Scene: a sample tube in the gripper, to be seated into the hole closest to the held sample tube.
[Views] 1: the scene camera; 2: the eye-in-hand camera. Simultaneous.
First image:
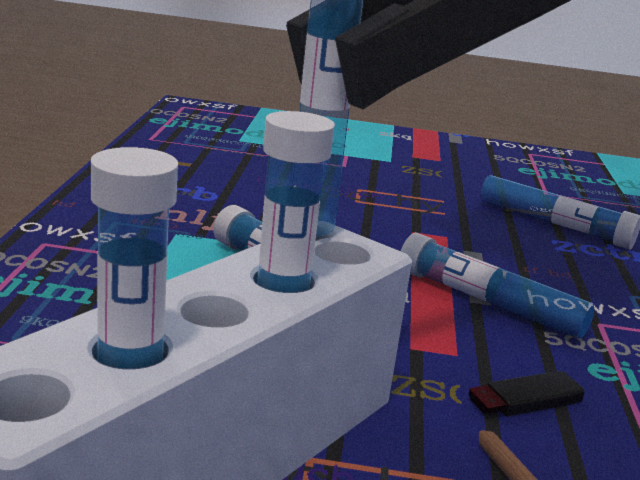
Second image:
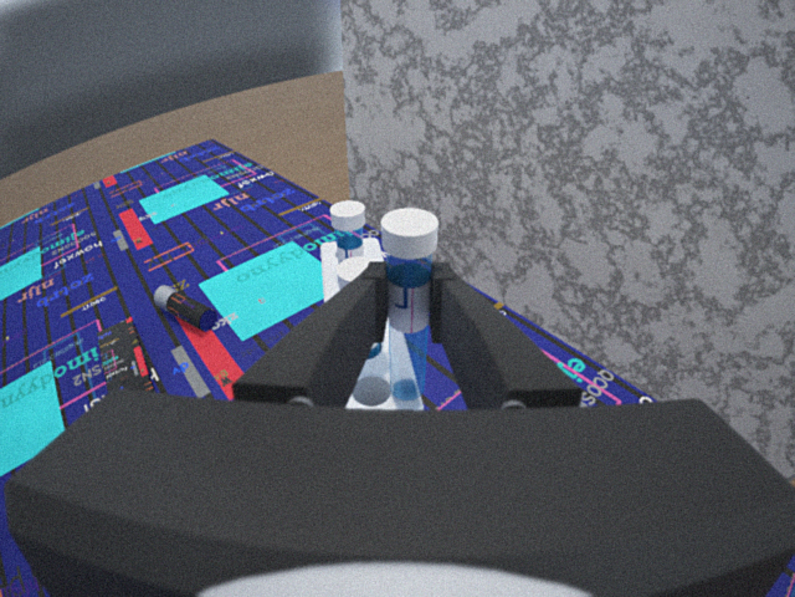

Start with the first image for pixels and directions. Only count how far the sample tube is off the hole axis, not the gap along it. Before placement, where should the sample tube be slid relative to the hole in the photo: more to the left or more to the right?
It should be slid more to the right.
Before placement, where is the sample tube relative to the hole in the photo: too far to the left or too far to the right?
It's too far to the left.
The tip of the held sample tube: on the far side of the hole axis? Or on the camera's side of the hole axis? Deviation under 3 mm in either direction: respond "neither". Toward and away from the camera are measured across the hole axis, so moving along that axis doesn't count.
far side
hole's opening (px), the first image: (342,250)
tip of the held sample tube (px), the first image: (311,227)
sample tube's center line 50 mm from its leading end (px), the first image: (325,99)
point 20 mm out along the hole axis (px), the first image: (349,199)
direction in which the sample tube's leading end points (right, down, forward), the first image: [-0.11, 0.91, 0.40]
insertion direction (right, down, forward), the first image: [-0.11, 0.91, 0.40]
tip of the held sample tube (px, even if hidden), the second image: (407,388)
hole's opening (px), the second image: (371,389)
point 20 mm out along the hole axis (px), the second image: (369,364)
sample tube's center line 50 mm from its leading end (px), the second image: (408,316)
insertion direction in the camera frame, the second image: [0.00, 0.78, 0.63]
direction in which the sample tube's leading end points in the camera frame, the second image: [0.00, 0.78, 0.63]
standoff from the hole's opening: 1.8 mm
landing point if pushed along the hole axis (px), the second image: (407,390)
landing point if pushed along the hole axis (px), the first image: (310,231)
